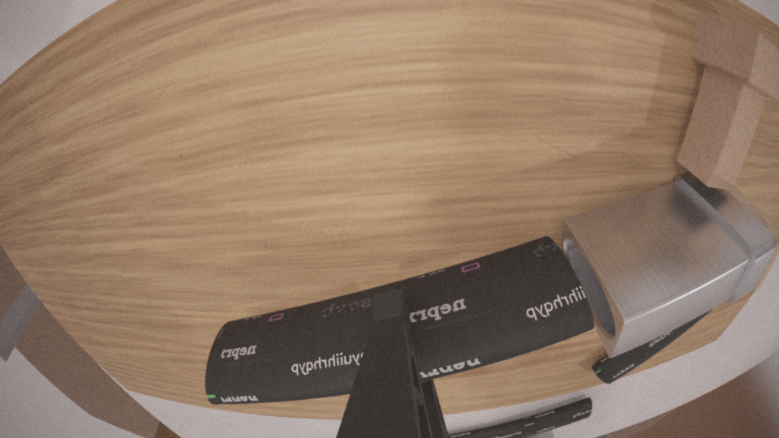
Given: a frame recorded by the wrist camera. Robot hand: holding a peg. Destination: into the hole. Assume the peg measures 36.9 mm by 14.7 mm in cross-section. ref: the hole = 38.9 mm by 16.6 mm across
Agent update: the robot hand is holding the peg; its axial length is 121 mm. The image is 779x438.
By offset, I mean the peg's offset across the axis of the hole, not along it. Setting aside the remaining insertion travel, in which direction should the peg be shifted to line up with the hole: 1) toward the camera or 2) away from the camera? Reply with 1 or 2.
2

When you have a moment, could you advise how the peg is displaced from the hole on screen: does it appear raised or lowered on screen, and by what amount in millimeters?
Raised, 4 mm

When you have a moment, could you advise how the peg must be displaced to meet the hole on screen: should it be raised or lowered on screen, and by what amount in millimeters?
Lowered, 4 mm

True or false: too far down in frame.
False
